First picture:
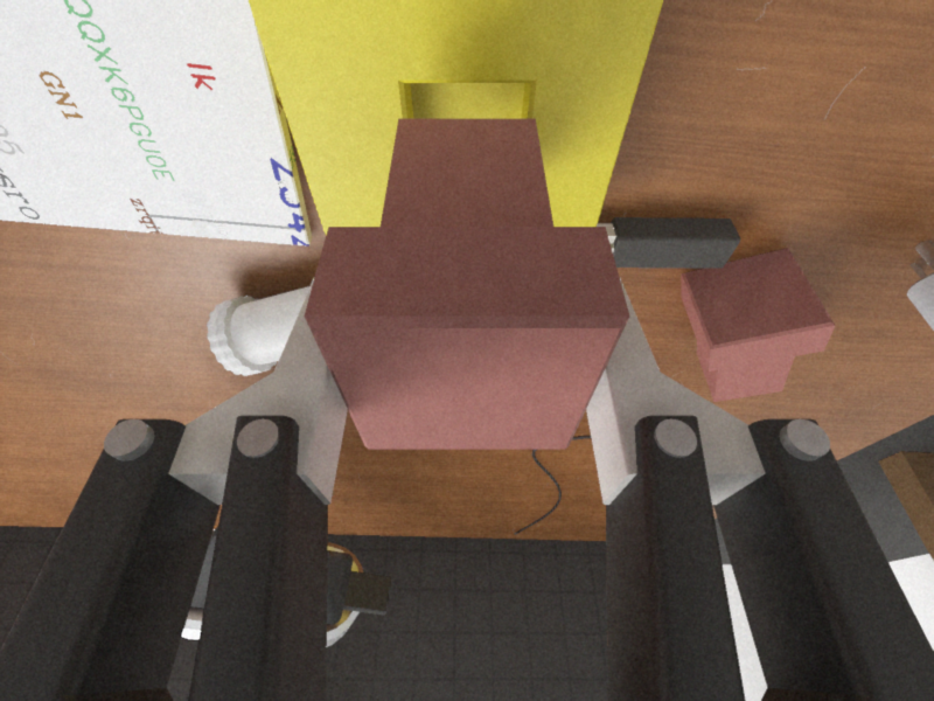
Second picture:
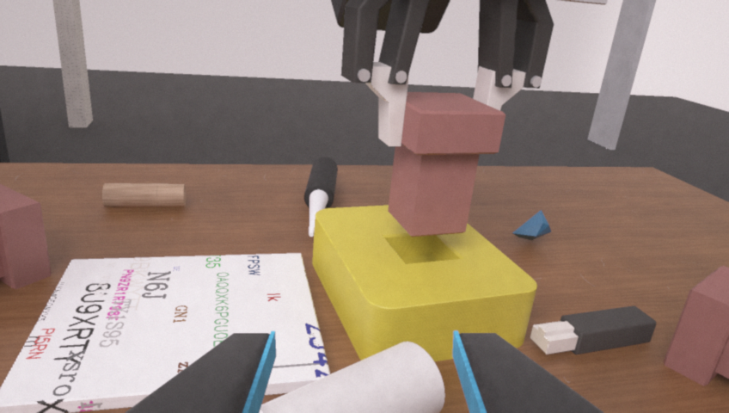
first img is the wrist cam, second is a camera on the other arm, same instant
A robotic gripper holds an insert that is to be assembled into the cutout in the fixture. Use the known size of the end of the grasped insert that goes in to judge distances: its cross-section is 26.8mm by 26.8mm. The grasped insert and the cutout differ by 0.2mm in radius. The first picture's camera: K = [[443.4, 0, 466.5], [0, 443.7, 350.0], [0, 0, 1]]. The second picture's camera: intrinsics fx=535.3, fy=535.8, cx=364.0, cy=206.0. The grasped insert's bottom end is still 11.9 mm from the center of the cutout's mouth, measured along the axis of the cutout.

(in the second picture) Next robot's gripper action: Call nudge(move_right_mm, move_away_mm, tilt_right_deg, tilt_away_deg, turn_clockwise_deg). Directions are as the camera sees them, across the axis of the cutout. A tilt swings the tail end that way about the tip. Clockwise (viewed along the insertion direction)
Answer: nudge(0.0, 0.2, 0, 0, 0)
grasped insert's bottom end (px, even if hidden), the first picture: [467, 176]
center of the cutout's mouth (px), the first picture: [467, 146]
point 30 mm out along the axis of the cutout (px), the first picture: [466, 230]
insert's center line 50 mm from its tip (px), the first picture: [467, 366]
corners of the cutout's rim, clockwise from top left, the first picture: [403, 85], [531, 85], [519, 195], [415, 195]
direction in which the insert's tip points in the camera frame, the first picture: [0.00, -0.82, 0.58]
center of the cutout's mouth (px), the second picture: [421, 246]
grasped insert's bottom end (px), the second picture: [425, 223]
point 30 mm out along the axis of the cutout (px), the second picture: [430, 186]
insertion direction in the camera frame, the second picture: [-0.09, 0.92, 0.38]
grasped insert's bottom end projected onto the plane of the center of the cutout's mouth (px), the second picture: [421, 246]
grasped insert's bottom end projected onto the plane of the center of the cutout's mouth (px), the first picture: [467, 146]
